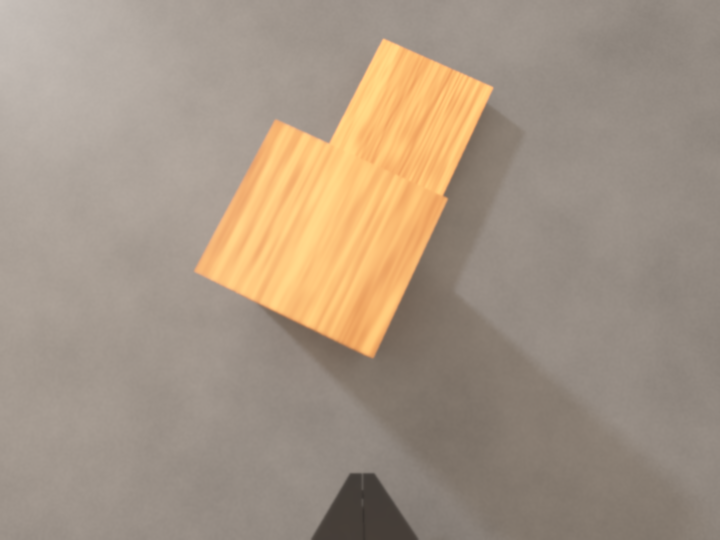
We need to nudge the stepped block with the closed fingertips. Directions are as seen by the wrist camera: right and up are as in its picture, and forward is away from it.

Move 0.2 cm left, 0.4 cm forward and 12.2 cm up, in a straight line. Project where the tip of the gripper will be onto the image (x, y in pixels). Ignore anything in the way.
(355, 20)

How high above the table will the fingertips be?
3.1 cm

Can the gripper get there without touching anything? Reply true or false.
false
